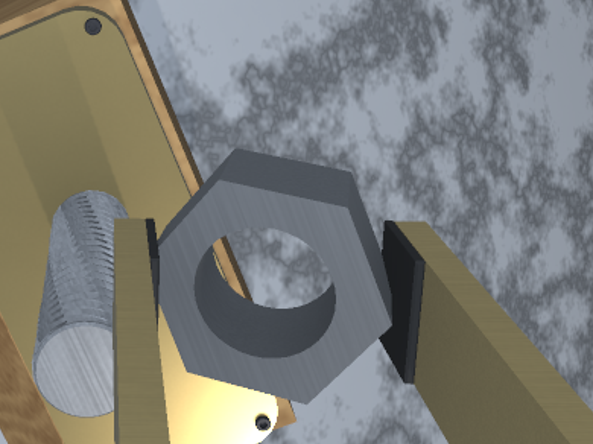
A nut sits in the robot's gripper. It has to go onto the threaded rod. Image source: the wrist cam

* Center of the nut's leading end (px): [275, 249]
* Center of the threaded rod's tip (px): [86, 372]
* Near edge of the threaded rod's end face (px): [78, 326]
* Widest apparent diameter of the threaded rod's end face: 101 px
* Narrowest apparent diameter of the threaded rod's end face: 90 px
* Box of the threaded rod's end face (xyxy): [36, 326, 136, 416]
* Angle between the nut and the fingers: 16°
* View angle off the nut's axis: 23°
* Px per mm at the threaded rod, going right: 5.6
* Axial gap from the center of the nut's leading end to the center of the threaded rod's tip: 6 mm
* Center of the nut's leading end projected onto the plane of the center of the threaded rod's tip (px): [268, 234]
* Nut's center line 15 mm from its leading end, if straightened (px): [293, 291]

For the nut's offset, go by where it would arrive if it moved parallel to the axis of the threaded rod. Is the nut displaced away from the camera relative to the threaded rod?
No

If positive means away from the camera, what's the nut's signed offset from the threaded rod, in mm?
-21 mm

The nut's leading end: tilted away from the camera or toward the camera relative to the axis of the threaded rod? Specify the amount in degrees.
Away, 4°

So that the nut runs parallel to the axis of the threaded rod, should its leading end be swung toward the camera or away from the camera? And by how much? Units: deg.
Toward, 4°

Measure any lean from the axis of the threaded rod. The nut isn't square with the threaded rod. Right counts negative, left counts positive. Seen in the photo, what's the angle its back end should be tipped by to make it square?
-16°

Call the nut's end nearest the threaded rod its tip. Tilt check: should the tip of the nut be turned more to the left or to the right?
left

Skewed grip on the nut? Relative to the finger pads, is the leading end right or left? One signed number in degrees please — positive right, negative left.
16
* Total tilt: 16°
